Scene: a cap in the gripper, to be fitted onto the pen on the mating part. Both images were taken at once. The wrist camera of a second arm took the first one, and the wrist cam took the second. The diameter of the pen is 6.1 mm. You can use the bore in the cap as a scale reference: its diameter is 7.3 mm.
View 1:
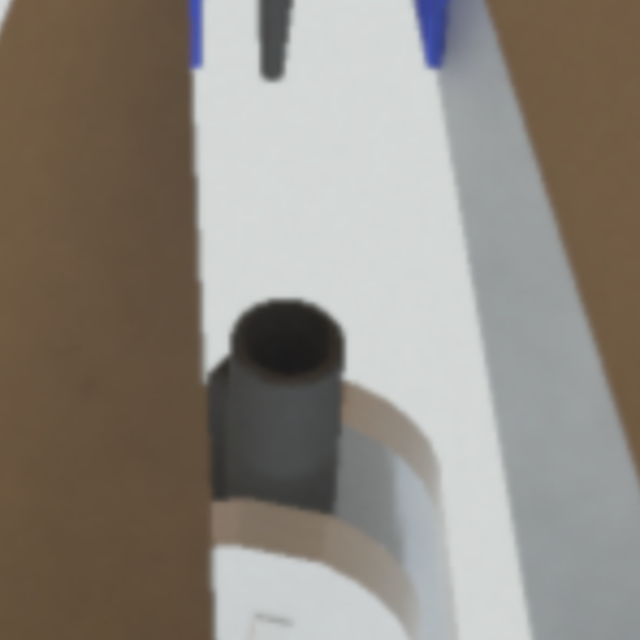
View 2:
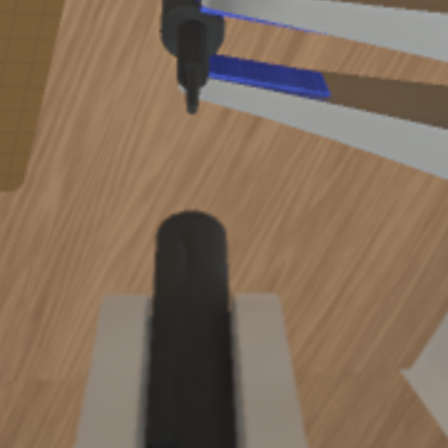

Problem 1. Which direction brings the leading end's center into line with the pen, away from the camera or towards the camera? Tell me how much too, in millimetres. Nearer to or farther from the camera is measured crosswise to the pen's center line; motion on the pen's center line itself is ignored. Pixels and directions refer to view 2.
2.2 mm towards
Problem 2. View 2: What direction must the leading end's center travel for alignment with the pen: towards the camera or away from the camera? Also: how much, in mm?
2.2 mm towards
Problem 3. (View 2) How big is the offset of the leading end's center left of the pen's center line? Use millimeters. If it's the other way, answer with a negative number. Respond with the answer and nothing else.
+0.1
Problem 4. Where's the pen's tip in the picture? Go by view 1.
(272, 74)
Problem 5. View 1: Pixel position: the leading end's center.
(288, 339)
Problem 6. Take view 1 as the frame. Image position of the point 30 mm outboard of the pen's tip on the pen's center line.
(260, 356)
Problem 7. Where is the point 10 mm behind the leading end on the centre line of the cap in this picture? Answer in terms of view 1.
(284, 423)
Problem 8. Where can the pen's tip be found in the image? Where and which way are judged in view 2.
(192, 109)
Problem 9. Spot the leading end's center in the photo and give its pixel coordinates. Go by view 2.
(191, 236)
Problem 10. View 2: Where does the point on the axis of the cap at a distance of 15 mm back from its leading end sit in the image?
(191, 324)
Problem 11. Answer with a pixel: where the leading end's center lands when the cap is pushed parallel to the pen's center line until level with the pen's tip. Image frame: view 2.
(191, 121)
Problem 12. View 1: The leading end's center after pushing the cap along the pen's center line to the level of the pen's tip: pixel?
(301, 78)
